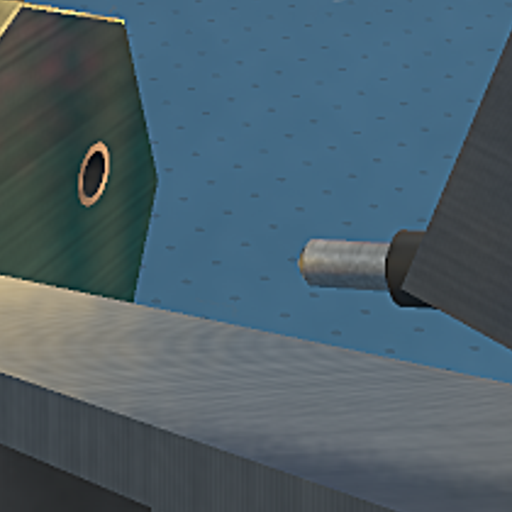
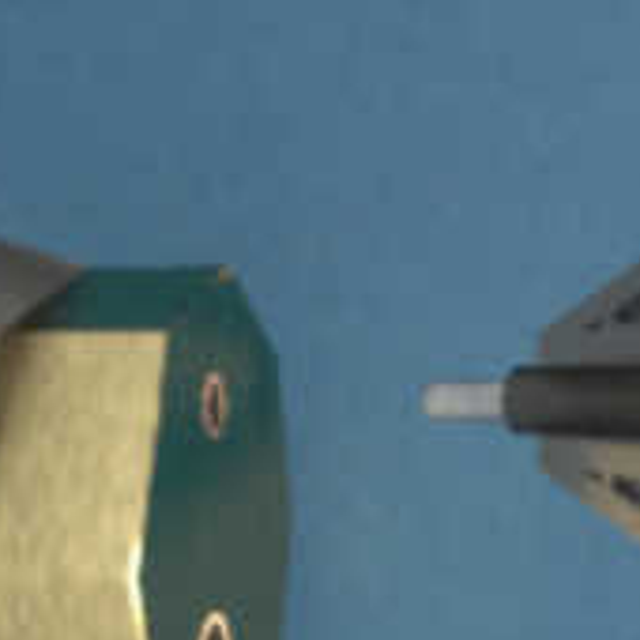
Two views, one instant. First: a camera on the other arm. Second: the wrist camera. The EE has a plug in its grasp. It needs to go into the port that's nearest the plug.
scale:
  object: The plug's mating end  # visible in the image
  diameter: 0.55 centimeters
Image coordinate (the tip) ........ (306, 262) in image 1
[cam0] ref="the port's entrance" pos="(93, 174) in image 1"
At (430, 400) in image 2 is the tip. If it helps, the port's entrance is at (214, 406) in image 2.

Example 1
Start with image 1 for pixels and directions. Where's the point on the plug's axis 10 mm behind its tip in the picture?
(393, 267)
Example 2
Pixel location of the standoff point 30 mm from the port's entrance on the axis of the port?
(337, 231)
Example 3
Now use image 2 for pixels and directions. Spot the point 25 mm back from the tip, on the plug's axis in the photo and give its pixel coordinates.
(625, 400)
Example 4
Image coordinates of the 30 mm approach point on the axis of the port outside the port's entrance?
(454, 406)
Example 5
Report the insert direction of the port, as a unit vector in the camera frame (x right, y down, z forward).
[-1.00, 0.00, 0.06]
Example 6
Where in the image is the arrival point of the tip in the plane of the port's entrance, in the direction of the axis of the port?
(225, 400)
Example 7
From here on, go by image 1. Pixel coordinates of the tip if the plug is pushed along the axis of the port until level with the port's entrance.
(95, 210)
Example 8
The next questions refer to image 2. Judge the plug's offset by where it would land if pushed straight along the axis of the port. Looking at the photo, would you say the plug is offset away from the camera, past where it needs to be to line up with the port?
Yes
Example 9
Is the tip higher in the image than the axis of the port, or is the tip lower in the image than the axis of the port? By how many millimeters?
higher, 0.7 mm
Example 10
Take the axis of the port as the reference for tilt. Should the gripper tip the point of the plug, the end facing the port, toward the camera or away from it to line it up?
Toward the camera
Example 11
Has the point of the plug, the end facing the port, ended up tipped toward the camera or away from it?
Away from it
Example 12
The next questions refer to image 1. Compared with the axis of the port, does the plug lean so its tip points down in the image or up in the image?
down
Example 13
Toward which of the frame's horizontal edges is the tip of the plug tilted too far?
Toward the bottom edge
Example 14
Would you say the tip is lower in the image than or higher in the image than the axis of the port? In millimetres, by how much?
lower, 4.2 mm
